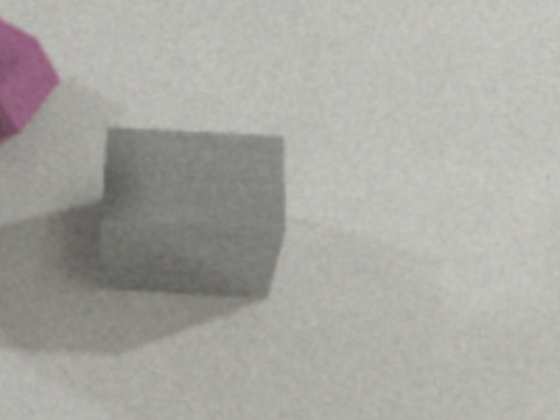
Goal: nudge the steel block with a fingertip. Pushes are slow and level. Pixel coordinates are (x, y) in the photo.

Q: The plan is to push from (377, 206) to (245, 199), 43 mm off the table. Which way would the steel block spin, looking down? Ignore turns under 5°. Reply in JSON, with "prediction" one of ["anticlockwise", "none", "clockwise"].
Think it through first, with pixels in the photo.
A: In the photo, it goes mostly left.
The center of mass is at (188, 214). Projected to the push's height, it's at (191, 196).
The push's line passes through the center of mass.
Pushing left, through the center of mass, slides it with almost no turn.
Answer: {"prediction": "none"}
